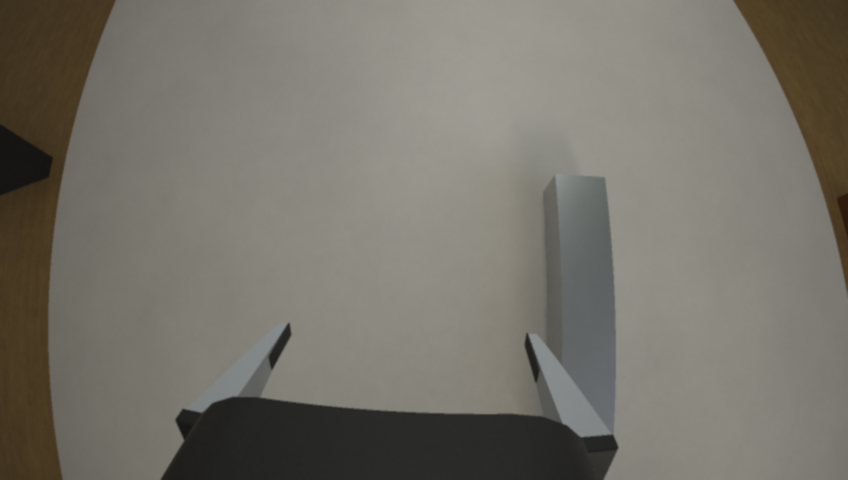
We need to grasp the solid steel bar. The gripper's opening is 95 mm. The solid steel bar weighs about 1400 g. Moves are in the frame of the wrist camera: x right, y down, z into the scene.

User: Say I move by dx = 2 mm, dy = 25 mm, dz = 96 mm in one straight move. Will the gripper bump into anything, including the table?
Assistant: Yes
